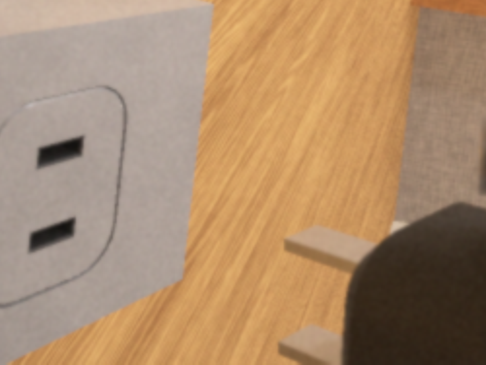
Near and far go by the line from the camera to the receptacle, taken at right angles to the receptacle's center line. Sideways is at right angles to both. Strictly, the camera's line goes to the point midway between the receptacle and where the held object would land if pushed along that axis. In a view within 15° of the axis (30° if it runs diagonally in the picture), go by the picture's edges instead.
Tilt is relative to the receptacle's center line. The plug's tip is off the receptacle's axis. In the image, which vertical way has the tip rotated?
Down

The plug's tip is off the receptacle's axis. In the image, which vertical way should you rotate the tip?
Up

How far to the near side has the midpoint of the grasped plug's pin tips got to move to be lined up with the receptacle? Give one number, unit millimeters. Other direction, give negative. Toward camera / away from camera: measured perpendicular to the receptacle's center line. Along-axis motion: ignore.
+0.5

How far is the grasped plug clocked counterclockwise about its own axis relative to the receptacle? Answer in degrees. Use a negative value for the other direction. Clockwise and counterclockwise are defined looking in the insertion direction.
-2

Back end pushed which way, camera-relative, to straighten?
Away from the camera.

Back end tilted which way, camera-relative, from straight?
Toward the camera.

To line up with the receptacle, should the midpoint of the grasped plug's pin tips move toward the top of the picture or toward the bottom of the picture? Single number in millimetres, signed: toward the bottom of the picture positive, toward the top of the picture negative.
+2.5

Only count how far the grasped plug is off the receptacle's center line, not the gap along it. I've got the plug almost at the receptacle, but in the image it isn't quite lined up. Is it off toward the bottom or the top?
top

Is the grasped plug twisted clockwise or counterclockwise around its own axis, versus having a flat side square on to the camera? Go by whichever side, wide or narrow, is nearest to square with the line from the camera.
counterclockwise

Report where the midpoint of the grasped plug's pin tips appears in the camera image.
[295, 287]

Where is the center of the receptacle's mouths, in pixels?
[56, 193]

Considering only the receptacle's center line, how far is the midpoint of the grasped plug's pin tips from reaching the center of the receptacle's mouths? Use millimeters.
43.2 mm

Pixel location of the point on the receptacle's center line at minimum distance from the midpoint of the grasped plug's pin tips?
[284, 306]

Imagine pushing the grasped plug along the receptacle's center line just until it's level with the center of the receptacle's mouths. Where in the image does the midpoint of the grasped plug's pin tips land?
[67, 178]
